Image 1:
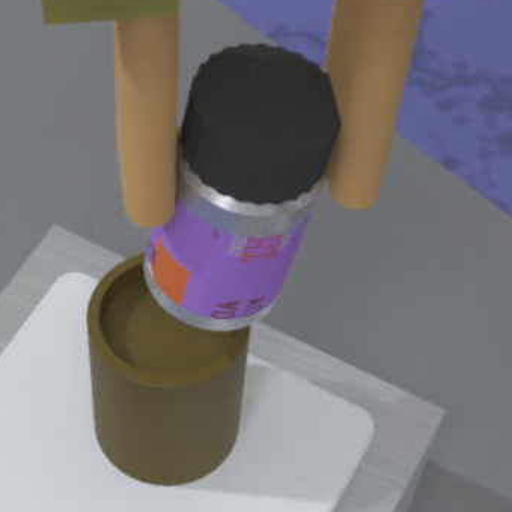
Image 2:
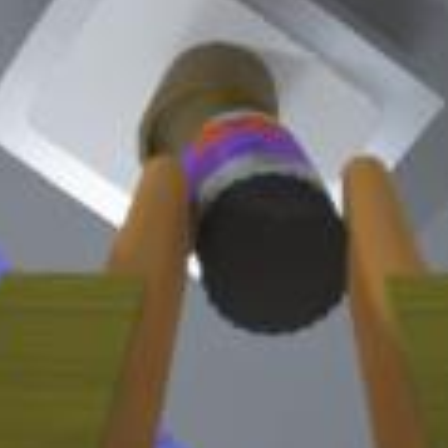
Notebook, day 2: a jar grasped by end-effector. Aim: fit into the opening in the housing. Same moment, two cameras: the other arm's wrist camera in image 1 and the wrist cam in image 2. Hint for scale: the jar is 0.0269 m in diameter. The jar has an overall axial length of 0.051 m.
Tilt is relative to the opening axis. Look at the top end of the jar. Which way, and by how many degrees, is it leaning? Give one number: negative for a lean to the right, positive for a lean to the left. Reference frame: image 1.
-8°

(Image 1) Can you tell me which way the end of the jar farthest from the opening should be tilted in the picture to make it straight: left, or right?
Left

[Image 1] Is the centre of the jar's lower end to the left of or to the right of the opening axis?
right

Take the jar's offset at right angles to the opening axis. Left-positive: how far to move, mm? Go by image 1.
8.0 mm

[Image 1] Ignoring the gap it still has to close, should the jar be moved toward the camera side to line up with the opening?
Yes

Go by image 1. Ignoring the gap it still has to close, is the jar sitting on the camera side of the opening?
No

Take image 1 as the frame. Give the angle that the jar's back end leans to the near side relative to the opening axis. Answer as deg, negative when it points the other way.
-1

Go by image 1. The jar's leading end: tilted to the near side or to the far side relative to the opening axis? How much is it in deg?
near side, 1 degree

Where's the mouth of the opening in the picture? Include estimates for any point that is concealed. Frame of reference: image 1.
[168, 315]

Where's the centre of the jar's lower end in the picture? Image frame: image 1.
[210, 278]

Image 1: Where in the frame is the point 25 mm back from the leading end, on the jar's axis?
[236, 198]

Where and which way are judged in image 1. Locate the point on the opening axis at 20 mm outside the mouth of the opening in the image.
[170, 257]

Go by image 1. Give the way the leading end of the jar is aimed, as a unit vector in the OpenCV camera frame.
[-0.14, 0.57, 0.81]

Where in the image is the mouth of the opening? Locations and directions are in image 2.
[207, 147]

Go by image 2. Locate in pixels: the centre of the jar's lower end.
[240, 167]

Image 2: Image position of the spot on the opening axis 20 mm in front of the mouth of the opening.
[201, 176]

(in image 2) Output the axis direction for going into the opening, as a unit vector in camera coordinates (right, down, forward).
[0.00, -0.30, 0.95]

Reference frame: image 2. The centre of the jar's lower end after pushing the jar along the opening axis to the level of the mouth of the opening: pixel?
[242, 149]

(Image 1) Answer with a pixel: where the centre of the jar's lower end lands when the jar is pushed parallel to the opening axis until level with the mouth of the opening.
[208, 313]

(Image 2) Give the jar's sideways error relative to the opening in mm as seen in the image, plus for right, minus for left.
+8.0 mm

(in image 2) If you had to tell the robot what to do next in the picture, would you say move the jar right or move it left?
I'd say move it left.
